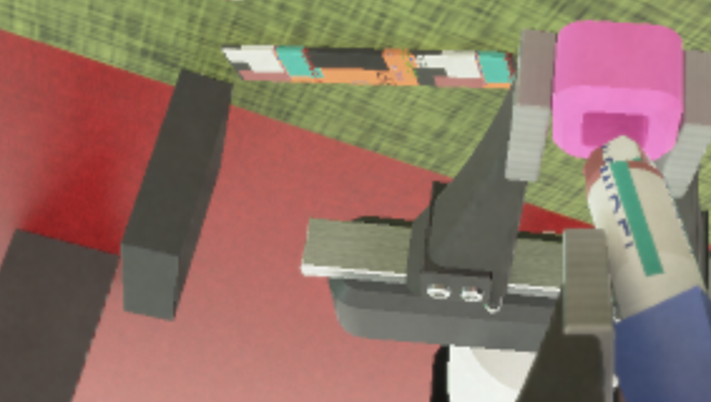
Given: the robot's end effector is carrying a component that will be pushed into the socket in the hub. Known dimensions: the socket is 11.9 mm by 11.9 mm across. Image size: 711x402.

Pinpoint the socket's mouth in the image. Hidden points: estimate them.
[614, 131]
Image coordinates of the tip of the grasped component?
[615, 152]
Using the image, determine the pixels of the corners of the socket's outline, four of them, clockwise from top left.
[582, 111], [650, 115], [645, 150], [580, 146]
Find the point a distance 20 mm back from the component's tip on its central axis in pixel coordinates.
[646, 245]
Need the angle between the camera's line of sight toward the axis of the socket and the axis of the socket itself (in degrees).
57.9
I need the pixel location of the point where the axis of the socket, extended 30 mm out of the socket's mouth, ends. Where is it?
[608, 284]
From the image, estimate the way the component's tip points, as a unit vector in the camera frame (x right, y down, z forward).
[-0.25, -0.79, 0.56]
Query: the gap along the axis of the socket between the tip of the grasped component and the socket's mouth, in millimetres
8
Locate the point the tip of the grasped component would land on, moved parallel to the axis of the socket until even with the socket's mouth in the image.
[616, 115]
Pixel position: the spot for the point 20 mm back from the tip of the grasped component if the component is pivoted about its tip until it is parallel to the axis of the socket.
[610, 258]
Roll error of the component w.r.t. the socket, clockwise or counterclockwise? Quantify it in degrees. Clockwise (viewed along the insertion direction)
27.4 deg counterclockwise
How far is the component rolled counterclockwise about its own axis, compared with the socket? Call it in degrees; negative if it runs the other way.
27.4
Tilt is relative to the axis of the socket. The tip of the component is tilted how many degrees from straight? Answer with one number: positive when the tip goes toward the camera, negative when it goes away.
-9.0°
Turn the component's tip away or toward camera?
toward
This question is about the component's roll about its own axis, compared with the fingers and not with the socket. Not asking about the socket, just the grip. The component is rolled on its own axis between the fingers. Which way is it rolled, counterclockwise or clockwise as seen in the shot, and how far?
Counterclockwise, 27.4°
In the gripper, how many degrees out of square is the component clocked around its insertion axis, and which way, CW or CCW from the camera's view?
27.4° CCW
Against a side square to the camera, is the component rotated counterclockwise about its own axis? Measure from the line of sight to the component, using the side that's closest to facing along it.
yes
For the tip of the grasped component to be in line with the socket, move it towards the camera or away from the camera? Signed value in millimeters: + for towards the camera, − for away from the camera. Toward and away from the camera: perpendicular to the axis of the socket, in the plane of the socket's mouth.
-5
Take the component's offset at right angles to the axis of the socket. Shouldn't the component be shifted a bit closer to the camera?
No
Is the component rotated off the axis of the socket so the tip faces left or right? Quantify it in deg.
16.2 deg left
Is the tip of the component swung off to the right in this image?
No.
